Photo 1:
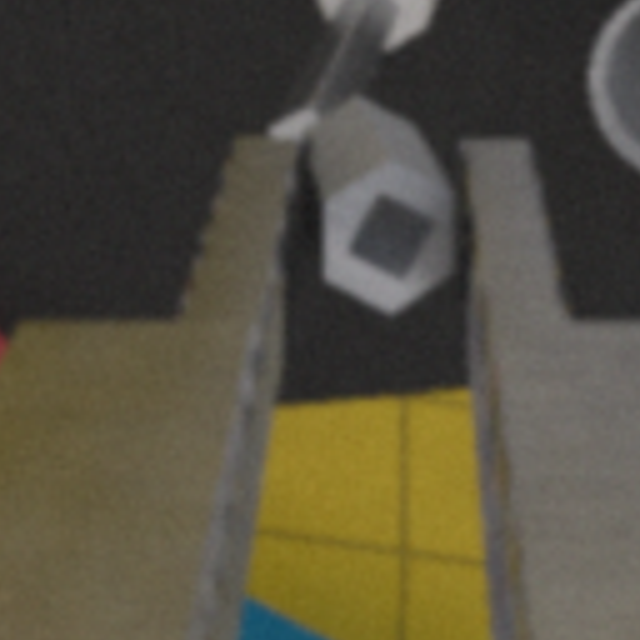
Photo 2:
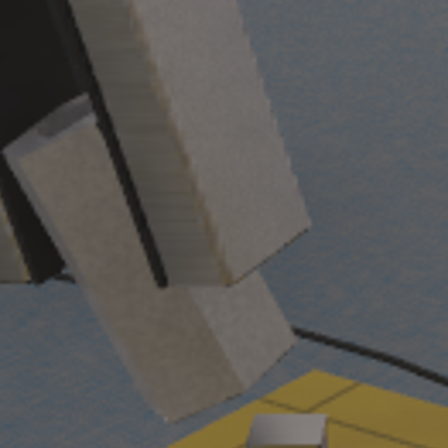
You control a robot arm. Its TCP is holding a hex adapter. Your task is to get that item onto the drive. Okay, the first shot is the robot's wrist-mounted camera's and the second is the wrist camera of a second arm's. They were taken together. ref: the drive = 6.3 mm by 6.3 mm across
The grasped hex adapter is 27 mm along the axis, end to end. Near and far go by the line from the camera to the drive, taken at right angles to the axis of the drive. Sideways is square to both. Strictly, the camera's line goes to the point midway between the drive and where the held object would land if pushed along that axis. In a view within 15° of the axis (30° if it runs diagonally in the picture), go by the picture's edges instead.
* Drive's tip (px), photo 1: (303,139)
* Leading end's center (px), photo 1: (356,160)
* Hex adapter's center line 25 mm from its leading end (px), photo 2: (84,131)
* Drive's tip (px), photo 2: (286,429)
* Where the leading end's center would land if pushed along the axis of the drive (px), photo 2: (225,409)
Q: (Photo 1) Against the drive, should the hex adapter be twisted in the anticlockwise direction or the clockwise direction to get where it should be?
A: clockwise
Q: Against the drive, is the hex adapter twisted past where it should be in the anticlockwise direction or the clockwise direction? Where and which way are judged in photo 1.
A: anticlockwise
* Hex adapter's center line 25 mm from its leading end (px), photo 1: (388,230)
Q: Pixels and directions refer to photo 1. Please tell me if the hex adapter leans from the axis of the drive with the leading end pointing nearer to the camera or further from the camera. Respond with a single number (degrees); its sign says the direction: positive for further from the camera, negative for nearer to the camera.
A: 22
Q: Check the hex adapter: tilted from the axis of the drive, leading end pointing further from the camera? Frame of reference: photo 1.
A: Yes
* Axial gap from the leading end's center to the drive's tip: 3.2 mm
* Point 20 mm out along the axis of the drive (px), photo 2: (274,207)
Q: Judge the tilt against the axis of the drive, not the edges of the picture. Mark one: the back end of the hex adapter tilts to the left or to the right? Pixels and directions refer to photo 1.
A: right
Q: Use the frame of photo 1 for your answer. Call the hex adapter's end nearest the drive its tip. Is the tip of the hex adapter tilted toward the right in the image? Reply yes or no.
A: no
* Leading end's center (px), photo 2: (223,376)
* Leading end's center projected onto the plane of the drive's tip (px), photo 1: (362,146)
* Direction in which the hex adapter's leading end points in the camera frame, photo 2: [0.46, 0.87, 0.18]
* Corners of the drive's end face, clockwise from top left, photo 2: (254,414), (326,413), (320,444), (245,445)
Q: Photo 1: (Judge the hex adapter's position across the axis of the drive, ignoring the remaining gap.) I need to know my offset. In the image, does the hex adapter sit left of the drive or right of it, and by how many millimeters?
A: Right of it, 6.7 mm
